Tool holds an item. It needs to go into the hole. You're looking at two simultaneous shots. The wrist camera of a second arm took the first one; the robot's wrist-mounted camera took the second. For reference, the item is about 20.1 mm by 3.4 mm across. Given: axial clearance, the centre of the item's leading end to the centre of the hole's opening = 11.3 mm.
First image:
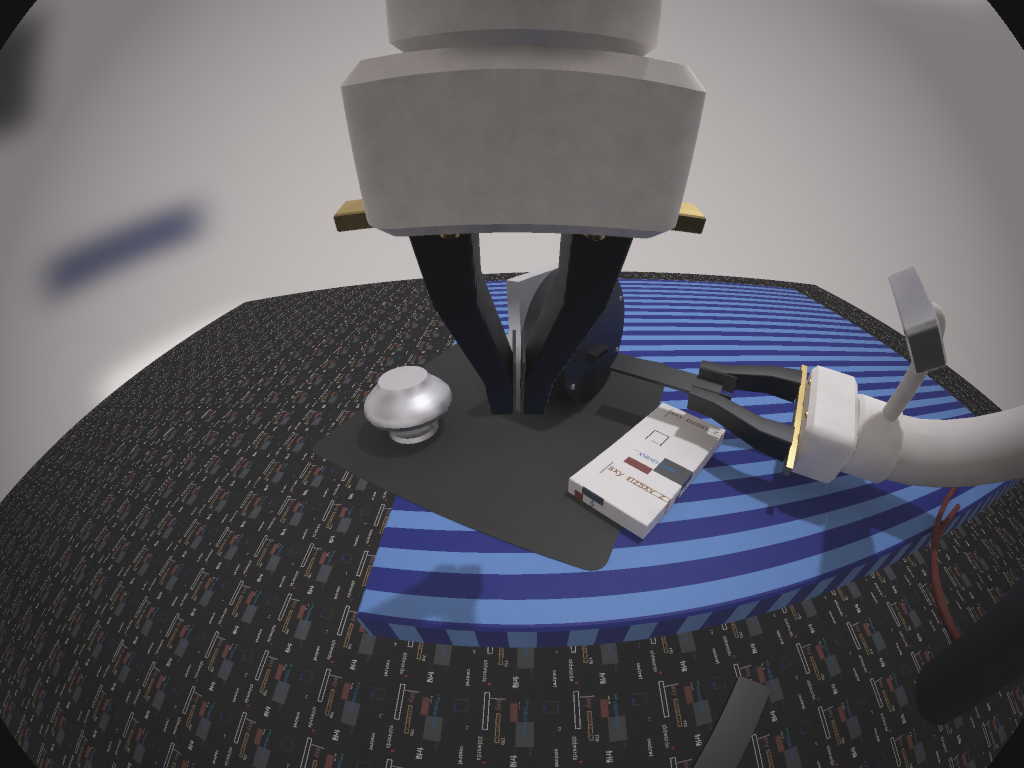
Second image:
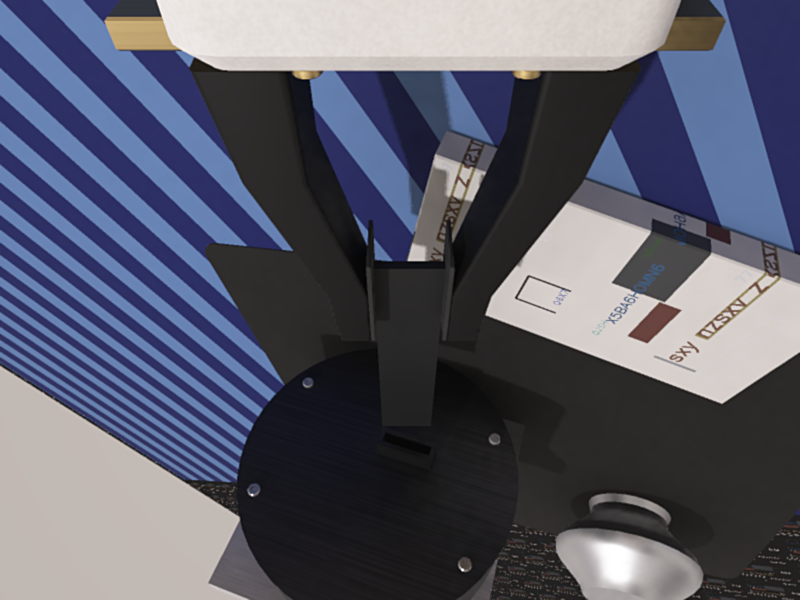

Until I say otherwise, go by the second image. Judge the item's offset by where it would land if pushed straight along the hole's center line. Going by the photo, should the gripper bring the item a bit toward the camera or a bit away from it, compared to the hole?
A bit toward the camera, 4.3 mm.

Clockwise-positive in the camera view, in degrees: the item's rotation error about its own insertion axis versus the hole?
-18°

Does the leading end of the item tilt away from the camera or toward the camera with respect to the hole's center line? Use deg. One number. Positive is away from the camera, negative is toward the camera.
0

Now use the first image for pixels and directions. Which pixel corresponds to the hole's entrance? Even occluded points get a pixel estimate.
[602, 354]

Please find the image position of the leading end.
[614, 361]

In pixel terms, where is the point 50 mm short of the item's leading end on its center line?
[668, 376]

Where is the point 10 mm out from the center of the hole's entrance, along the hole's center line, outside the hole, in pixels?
[612, 357]

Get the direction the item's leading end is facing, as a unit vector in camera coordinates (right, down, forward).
[-0.79, -0.27, 0.55]

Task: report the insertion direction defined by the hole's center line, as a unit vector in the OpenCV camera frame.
[-0.79, -0.27, 0.55]

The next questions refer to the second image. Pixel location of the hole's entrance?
[407, 443]

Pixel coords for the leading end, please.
[406, 422]

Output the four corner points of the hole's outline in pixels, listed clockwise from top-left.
[385, 431], [431, 446], [429, 455], [382, 440]

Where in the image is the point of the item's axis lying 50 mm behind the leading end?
[407, 356]

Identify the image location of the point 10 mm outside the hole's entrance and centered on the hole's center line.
[407, 433]

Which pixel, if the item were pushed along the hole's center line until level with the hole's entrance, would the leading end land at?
[406, 434]

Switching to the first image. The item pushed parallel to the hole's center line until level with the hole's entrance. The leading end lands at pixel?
[603, 358]
